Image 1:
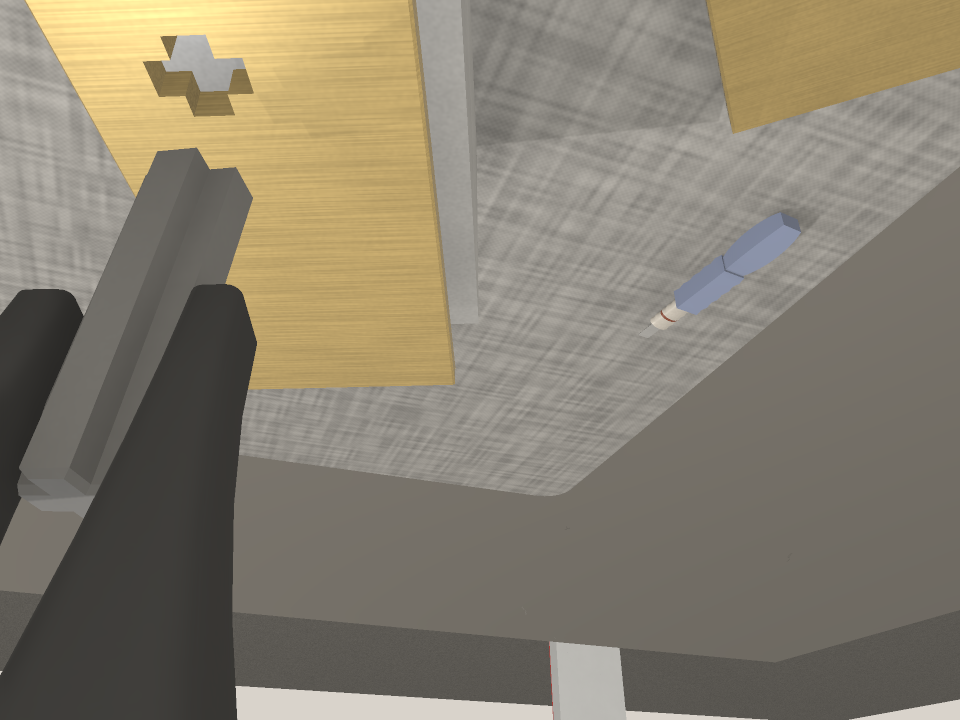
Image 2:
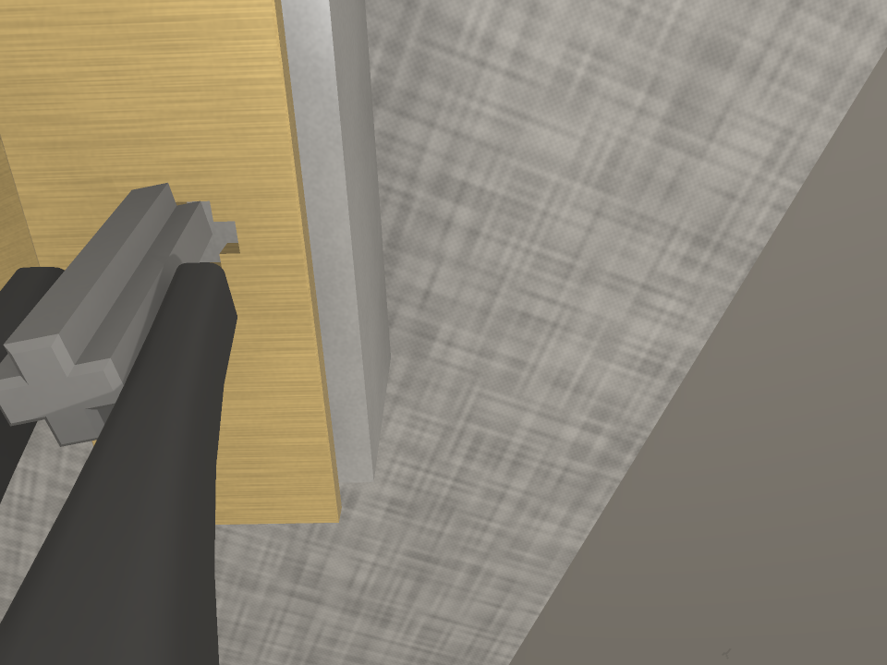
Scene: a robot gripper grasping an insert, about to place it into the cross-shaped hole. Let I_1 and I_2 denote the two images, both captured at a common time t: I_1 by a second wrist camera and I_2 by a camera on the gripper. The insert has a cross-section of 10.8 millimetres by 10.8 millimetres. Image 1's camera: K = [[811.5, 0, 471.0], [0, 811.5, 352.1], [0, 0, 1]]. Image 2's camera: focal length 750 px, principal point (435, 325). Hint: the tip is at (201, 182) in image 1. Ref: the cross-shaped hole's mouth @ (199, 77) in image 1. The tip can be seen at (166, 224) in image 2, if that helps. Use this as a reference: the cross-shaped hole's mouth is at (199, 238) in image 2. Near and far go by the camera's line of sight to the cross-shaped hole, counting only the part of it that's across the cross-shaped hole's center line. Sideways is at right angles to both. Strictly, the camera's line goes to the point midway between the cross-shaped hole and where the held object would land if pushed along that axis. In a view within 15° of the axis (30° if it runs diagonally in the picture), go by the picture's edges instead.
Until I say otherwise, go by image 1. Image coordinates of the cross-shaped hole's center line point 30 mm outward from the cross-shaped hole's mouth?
(143, 293)
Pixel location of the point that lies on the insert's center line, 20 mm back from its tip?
(146, 326)
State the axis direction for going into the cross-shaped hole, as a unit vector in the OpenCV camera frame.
[0.00, -0.85, 0.53]
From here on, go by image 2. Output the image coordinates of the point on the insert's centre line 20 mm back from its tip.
(121, 295)
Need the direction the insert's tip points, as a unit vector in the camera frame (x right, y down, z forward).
[-0.07, -0.49, 0.87]
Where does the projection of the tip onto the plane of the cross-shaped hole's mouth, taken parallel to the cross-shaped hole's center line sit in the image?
(191, 199)
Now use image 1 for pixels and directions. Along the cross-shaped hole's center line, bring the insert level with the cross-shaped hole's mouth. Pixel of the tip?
(216, 118)
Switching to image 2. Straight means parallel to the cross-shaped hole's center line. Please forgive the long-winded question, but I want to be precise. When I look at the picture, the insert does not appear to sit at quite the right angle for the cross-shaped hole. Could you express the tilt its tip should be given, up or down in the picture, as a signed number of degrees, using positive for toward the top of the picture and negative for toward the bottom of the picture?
-2°
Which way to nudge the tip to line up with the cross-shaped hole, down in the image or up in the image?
down
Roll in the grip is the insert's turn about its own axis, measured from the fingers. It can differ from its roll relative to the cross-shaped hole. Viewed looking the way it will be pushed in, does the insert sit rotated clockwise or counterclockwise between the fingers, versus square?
counterclockwise
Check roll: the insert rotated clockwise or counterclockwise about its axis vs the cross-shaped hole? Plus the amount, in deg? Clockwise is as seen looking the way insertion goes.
8° counterclockwise
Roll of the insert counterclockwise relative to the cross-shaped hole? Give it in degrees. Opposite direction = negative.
8
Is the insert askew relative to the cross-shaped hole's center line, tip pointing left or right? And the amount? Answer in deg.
5° left
